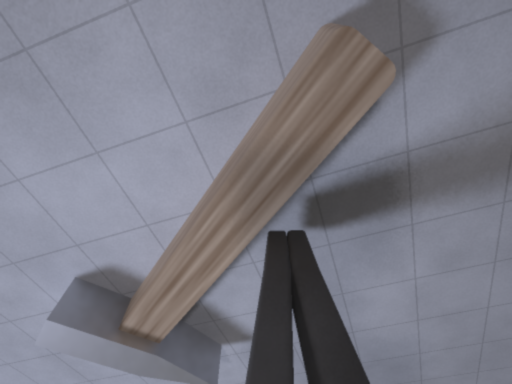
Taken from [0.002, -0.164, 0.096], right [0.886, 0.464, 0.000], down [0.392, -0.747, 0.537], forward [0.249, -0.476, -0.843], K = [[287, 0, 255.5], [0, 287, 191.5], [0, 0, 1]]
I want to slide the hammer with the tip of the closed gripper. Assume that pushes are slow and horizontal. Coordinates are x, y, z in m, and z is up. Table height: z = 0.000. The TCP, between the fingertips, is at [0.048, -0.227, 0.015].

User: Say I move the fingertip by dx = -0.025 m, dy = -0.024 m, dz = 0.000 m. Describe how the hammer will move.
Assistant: It slides, and turns counterclockwise by about 15° (seen from above).
